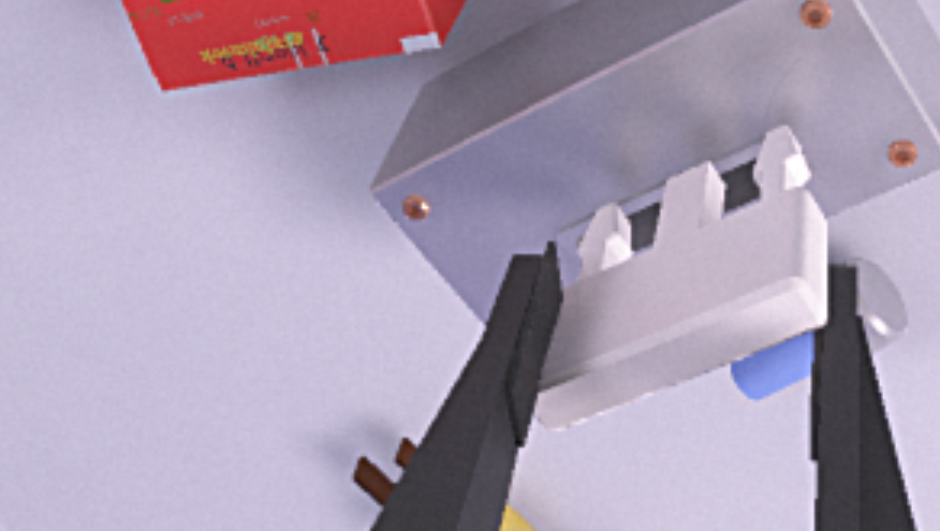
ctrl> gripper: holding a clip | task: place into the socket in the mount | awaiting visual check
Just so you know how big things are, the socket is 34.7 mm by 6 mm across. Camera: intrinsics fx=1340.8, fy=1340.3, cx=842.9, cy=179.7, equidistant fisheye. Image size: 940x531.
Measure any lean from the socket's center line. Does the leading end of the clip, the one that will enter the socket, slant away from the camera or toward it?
away
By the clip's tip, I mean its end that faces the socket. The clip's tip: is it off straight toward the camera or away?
Away, by 5.2°.
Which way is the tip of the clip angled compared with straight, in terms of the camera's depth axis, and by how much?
Away from the camera, 5.2°
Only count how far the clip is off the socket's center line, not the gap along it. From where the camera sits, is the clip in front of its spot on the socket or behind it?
in front
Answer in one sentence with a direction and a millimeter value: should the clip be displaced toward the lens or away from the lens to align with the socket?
It should be displaced 7.7 mm away from the lens.
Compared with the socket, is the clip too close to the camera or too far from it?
Too close
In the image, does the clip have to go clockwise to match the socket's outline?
No.
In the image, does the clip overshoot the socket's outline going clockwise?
Yes.
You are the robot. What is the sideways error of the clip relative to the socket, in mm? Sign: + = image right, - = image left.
+1.0 mm
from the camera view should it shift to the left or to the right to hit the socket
to the left
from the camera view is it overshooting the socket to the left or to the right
to the right
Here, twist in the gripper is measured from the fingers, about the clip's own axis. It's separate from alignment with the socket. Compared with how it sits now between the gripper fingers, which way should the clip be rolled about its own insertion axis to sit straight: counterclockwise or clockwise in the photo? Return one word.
clockwise
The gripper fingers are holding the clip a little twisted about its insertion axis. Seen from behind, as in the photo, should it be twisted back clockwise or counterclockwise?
Clockwise
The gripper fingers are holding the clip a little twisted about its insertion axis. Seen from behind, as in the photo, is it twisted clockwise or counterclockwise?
Counterclockwise
